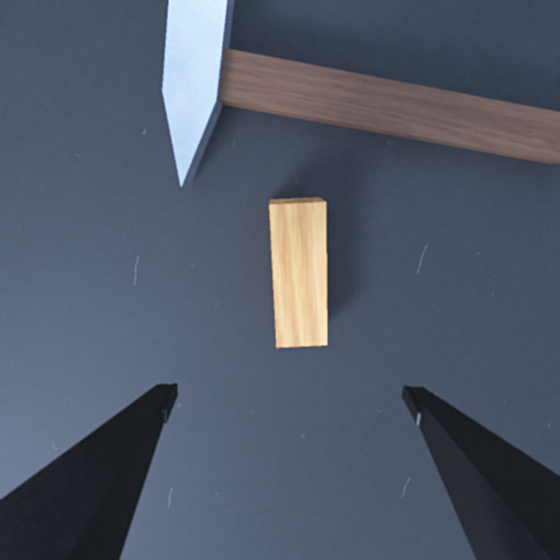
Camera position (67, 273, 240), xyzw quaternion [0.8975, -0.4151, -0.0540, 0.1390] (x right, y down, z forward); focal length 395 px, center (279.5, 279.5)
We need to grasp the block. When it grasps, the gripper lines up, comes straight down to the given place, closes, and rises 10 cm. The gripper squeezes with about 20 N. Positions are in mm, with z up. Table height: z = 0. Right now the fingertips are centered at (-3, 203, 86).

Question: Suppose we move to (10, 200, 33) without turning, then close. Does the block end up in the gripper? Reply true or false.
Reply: false

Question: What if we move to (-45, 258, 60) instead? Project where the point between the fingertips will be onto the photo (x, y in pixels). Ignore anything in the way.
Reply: (150, 355)

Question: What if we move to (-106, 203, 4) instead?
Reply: (189, 423)

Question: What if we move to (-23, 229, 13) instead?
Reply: (233, 322)

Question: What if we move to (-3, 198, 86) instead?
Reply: (299, 396)
